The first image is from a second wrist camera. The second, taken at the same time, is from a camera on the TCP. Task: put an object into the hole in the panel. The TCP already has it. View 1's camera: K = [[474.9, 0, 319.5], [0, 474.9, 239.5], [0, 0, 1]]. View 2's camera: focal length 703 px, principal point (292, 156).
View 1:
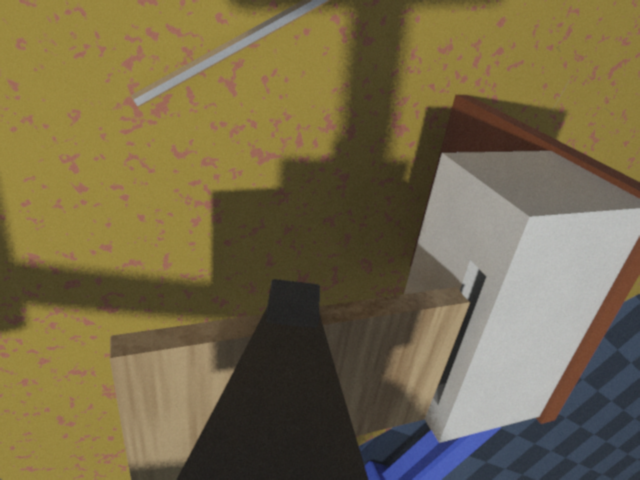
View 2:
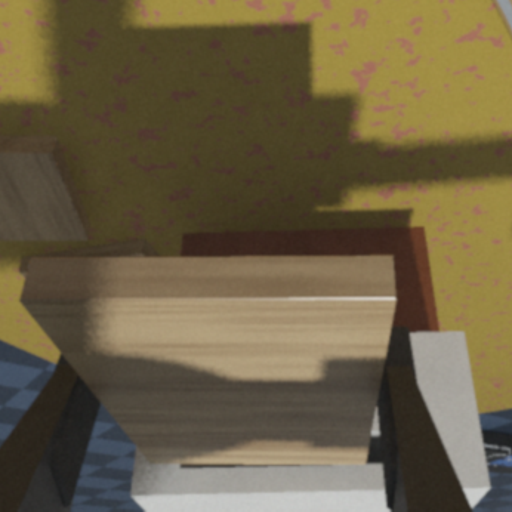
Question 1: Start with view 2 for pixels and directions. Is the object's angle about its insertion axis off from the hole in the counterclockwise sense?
No.
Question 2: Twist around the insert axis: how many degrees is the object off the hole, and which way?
2°, clockwise
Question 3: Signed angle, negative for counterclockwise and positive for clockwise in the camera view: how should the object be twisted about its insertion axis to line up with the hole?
-2°
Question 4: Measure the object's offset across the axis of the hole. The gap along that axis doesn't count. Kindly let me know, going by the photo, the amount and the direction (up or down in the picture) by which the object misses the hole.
Down, 1 mm
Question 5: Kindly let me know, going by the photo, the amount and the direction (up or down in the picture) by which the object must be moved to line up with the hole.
Up, 1 mm
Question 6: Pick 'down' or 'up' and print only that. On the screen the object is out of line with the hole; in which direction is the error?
down
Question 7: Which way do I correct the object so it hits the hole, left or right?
right
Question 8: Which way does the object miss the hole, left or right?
left
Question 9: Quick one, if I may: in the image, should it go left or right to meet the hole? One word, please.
right
